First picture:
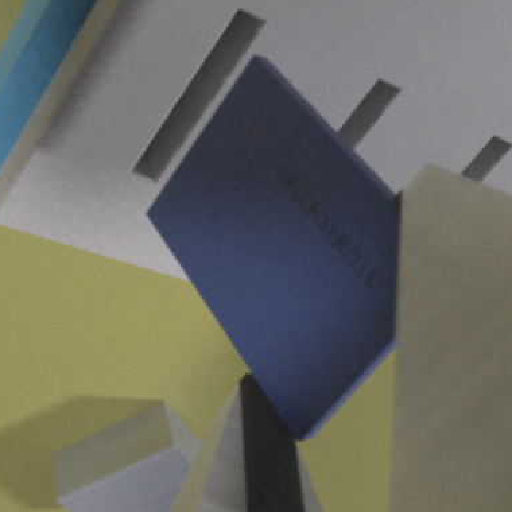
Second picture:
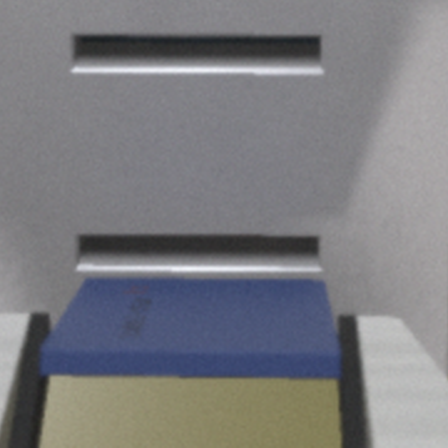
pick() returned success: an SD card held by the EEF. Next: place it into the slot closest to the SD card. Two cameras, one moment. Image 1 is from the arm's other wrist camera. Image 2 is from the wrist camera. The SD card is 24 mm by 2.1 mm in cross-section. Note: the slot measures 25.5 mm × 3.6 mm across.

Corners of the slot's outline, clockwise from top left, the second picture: [77, 236], [319, 237], [319, 268], [78, 267]
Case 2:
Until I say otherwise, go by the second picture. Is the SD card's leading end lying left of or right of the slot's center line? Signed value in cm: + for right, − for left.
+0.1
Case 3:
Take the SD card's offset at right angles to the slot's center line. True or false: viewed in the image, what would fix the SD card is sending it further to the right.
False
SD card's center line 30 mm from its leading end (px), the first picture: [365, 343]
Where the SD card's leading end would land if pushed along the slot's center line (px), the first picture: [190, 106]
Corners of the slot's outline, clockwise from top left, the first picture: [239, 9], [263, 21], [154, 181], [130, 173]
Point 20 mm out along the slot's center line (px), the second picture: [190, 369]
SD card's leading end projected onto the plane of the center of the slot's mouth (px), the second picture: [207, 252]
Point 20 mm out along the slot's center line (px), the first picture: [235, 204]
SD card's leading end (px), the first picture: [202, 137]
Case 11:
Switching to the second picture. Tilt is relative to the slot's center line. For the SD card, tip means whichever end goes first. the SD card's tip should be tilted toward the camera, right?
yes
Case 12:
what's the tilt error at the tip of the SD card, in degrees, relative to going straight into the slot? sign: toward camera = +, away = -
-21°
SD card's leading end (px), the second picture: [205, 288]
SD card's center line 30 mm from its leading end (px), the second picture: [191, 358]
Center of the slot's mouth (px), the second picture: [198, 252]
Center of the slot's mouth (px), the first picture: [194, 100]
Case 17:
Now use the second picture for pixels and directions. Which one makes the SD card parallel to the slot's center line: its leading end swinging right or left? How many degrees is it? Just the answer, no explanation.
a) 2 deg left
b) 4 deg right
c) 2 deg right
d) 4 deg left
a
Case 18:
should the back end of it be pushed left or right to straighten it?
right
